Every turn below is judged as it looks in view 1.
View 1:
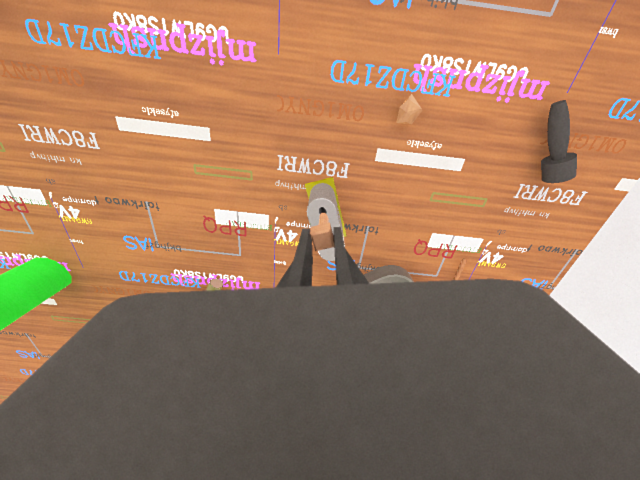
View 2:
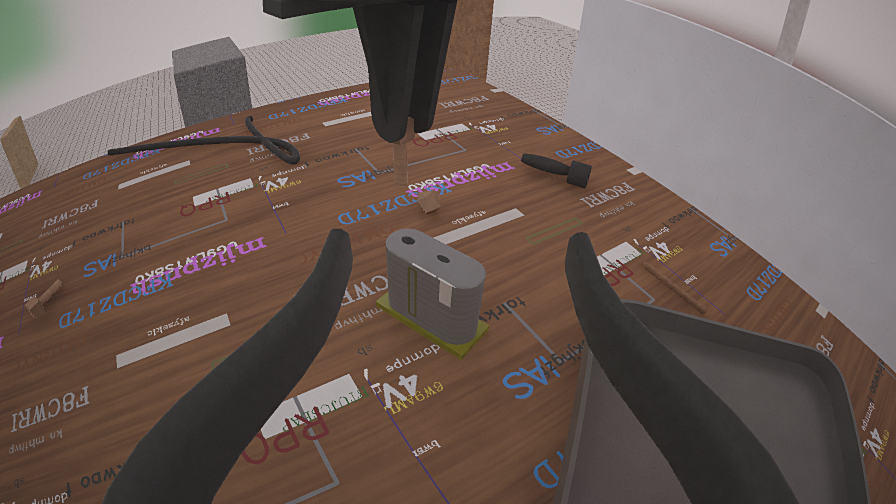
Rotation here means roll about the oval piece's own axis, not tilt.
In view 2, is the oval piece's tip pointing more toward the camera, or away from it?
away
